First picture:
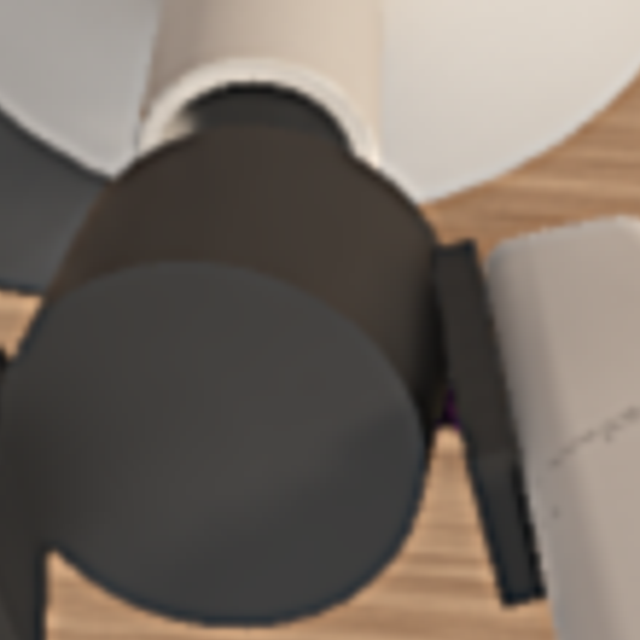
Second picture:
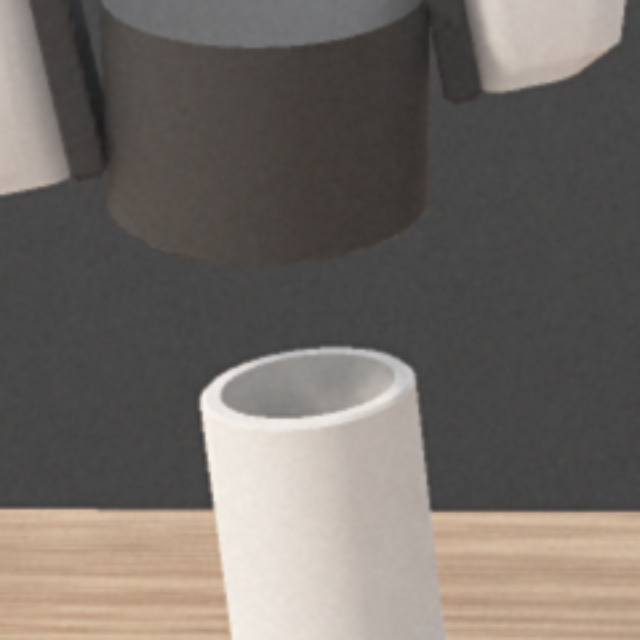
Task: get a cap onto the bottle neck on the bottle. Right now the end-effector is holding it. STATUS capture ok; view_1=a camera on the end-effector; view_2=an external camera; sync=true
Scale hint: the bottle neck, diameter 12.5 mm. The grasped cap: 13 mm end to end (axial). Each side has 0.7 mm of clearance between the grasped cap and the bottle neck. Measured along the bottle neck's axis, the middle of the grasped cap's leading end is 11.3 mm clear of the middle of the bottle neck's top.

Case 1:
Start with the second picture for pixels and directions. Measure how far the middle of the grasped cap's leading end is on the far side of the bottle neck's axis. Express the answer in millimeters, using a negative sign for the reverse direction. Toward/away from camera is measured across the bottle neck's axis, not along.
0.6
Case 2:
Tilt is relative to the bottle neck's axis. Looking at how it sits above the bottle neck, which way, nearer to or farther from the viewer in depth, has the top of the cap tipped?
Toward the viewer
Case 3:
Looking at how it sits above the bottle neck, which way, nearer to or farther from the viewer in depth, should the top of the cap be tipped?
Away from the viewer
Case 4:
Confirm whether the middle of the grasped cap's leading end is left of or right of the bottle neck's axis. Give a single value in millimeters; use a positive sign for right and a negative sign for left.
-0.9
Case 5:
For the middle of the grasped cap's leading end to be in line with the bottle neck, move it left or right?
right
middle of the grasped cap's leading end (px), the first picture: (263, 301)
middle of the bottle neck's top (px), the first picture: (255, 168)
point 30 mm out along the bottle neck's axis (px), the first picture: (210, 557)
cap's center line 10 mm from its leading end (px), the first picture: (222, 415)
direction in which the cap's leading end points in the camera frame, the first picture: [0.21, -0.45, 0.87]
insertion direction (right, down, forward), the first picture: [0.08, -0.53, 0.84]
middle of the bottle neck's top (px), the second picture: (307, 385)
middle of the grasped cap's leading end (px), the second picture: (267, 199)
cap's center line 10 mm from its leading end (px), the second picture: (264, 37)
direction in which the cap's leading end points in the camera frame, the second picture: [0.04, 0.90, 0.44]
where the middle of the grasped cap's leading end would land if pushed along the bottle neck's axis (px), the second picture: (290, 383)
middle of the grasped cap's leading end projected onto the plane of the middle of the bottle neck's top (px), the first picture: (276, 174)
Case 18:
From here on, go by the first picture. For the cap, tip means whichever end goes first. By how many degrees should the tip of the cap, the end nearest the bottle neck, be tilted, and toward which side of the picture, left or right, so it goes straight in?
7° to the left
